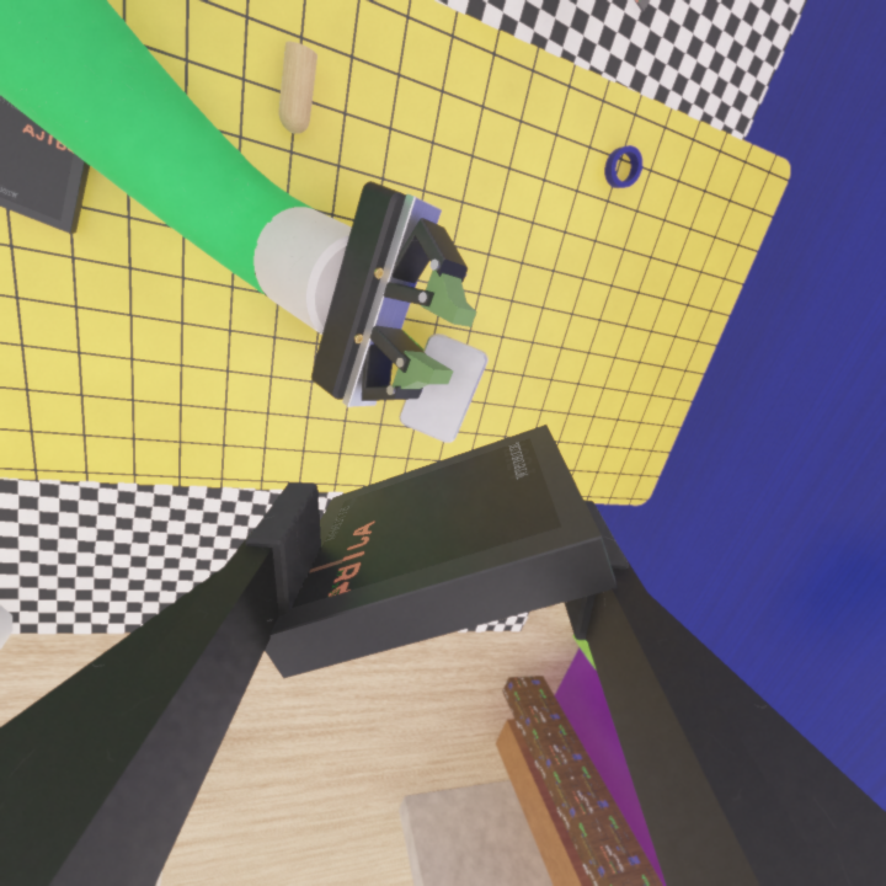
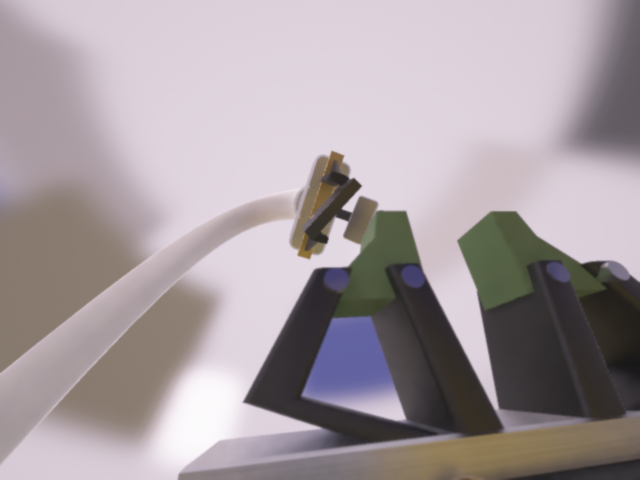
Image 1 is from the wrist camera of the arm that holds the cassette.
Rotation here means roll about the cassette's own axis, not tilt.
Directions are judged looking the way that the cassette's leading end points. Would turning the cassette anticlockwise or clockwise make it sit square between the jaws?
Clockwise

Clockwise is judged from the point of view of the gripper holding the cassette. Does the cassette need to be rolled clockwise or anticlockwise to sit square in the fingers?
Clockwise
